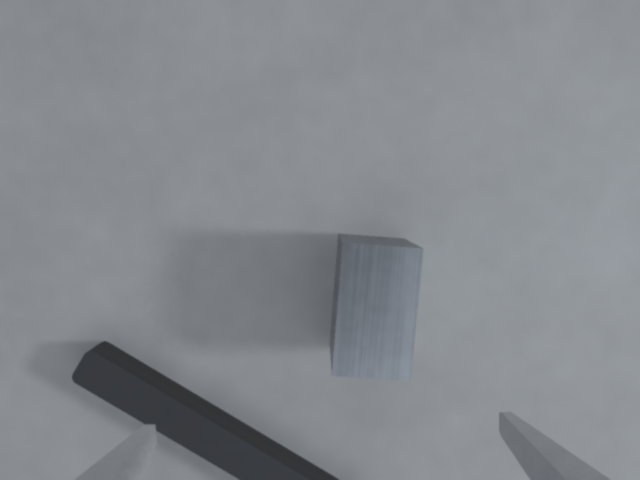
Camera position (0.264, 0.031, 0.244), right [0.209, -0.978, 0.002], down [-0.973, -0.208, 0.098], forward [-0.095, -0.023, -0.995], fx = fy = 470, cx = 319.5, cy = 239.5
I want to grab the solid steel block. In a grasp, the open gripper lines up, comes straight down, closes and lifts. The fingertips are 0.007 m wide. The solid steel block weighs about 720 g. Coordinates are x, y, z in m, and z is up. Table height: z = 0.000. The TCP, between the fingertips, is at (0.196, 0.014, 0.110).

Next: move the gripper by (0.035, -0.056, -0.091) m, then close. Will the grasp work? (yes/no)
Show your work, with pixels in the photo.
Open fingertips: (346, 294) and (556, 287)
Their height above the table: 0.019 m
Way in: a finger hits the solid steel block at (349, 313).
Answer: no
